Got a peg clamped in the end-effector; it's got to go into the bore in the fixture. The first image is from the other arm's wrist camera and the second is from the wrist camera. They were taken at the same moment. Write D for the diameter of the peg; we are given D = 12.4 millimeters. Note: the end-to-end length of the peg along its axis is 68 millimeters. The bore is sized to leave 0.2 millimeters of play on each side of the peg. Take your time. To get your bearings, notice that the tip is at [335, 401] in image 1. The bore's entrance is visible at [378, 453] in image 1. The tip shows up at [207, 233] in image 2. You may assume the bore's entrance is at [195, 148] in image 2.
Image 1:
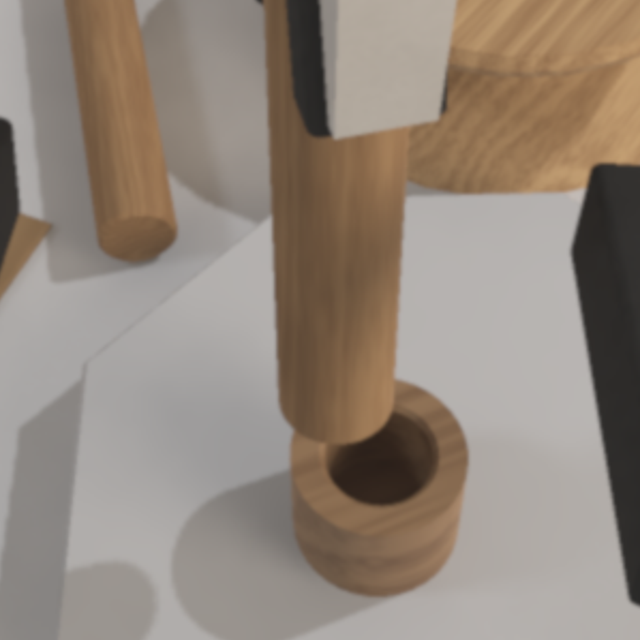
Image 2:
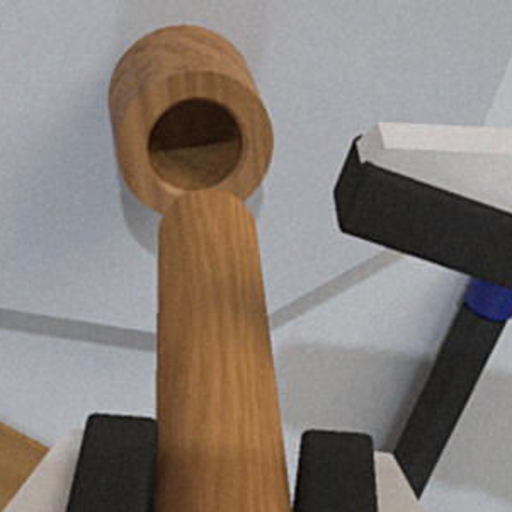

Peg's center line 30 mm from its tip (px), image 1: [337, 200]

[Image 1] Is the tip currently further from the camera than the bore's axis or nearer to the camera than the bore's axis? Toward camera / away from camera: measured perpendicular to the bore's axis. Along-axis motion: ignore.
Nearer
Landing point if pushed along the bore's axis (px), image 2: [194, 185]
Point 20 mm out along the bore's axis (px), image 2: [217, 219]
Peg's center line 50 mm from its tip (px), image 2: [220, 470]
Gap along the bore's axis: 13.5 mm

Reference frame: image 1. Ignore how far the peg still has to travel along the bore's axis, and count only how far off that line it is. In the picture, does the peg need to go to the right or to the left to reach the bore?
It needs to go to the right.

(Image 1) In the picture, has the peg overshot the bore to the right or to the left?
It has overshot to the left.

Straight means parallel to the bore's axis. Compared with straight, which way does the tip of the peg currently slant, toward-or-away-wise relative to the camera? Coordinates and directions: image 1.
Toward the camera

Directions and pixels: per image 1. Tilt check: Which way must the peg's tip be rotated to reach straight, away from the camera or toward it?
The tip must be rotated 7° away from the camera.
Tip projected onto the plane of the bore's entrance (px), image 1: [335, 462]
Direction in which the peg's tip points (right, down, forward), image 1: [0.02, 0.72, 0.69]
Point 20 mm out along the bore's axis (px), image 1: [383, 358]

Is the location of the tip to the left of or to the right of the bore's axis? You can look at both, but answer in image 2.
Left

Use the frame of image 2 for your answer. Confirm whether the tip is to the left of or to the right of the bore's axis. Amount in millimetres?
Left, 1.6 mm

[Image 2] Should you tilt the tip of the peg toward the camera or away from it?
toward

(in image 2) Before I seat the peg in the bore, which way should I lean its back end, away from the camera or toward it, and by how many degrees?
Away from the camera, by 4 degrees.
